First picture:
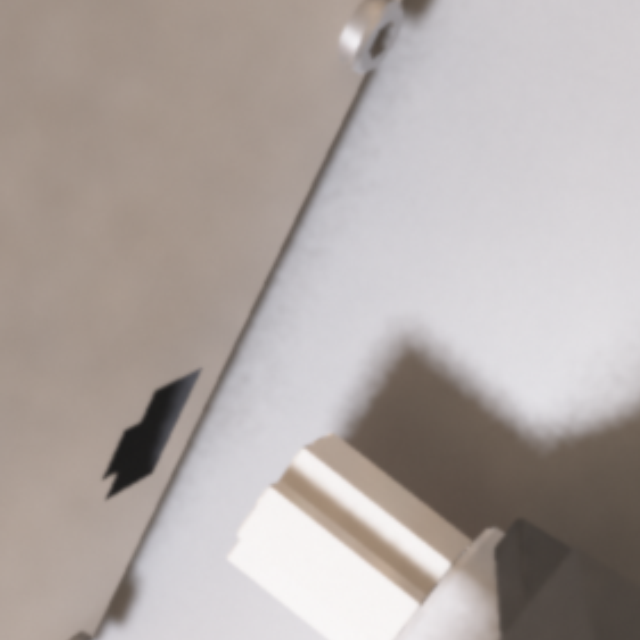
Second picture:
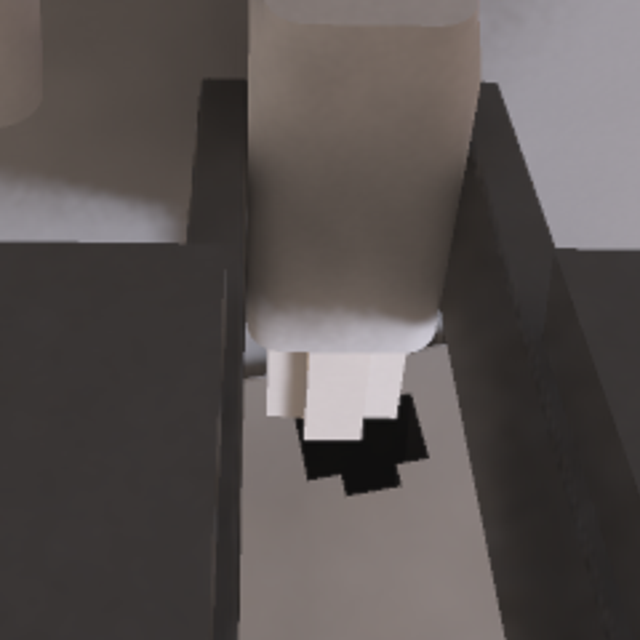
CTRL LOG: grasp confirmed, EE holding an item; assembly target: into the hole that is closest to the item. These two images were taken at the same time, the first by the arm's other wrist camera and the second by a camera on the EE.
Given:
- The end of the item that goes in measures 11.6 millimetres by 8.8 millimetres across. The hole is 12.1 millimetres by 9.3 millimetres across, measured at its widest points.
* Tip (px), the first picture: (278, 493)
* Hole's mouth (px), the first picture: (153, 434)
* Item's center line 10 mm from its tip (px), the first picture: (375, 569)
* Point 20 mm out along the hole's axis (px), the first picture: (342, 573)
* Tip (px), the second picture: (329, 385)
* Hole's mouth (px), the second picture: (360, 435)
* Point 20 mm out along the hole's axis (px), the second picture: (364, 324)
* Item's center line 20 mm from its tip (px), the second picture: (342, 252)
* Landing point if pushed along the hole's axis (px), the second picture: (329, 449)
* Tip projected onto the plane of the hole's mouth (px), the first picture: (161, 407)
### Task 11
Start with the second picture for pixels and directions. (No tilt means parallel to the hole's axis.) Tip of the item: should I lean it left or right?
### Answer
Right.
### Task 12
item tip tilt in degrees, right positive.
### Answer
-3
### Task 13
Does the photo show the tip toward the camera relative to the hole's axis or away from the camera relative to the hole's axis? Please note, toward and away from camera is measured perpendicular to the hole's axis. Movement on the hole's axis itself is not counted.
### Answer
Toward
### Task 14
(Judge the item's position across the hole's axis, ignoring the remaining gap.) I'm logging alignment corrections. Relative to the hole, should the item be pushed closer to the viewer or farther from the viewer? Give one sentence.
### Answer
It should be pushed farther from the viewer.
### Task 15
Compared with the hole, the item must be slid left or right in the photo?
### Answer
Right
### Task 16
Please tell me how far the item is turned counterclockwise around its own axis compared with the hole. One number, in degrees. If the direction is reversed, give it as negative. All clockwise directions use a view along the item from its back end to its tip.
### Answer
-10
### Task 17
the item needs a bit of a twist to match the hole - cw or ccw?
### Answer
ccw
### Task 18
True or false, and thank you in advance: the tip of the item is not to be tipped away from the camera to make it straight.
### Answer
False
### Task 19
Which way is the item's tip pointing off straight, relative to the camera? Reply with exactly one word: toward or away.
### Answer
toward
